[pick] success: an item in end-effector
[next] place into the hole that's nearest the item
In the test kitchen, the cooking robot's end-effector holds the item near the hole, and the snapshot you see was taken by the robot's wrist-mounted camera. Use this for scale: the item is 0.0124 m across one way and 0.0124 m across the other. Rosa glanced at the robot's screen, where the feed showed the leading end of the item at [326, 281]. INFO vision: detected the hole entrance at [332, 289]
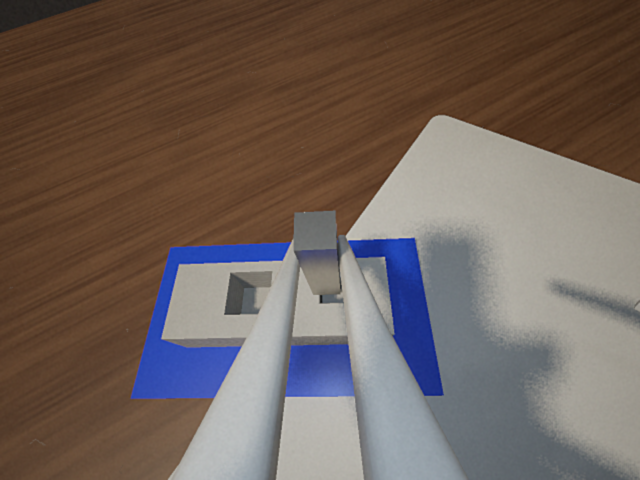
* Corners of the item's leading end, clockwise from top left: [313, 268], [339, 267], [340, 294], [313, 295]
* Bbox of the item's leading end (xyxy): [313, 267, 340, 295]
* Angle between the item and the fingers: 50 degrees
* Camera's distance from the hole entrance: 14.1 cm
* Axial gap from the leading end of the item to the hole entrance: 6 mm
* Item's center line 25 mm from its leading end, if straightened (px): [323, 258]
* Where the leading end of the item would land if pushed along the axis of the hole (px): [327, 286]

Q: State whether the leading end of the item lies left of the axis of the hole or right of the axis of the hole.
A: Left

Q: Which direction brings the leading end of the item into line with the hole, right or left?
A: Right

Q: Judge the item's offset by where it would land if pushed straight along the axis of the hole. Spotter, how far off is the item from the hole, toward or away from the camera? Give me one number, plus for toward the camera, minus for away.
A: -2 mm

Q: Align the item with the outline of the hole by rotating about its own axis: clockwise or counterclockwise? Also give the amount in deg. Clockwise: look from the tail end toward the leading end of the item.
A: 0 degrees

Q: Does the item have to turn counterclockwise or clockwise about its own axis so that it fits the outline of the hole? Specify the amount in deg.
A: 0 degrees

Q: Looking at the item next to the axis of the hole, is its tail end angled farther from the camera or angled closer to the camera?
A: Closer

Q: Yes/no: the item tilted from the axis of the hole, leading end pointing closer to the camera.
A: No
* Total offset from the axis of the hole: 3 mm
